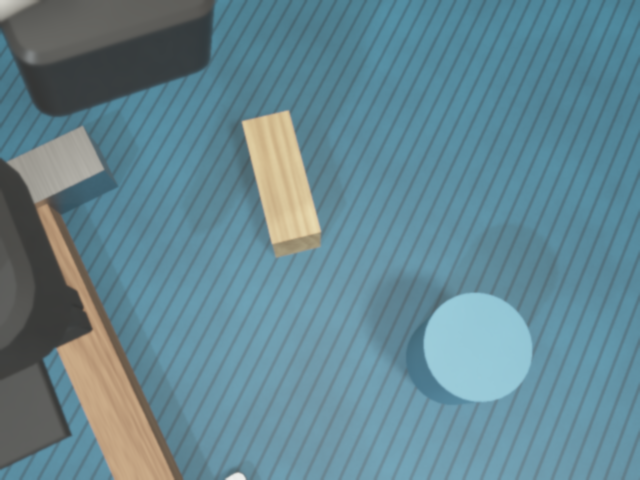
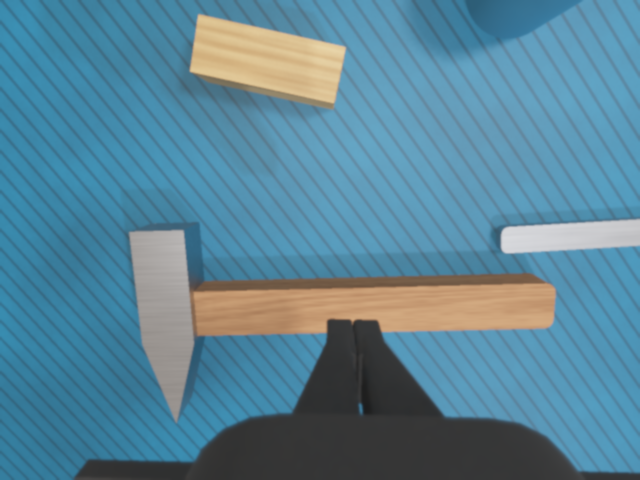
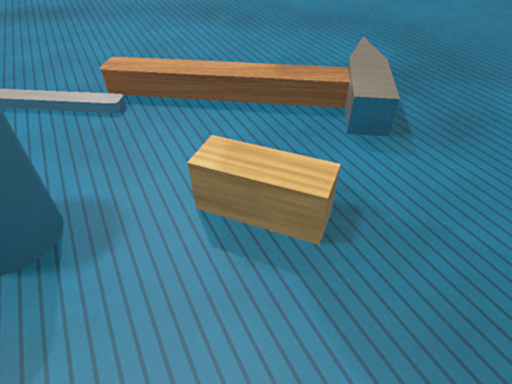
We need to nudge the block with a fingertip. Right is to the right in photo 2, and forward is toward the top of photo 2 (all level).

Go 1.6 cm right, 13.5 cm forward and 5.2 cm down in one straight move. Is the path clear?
Yes
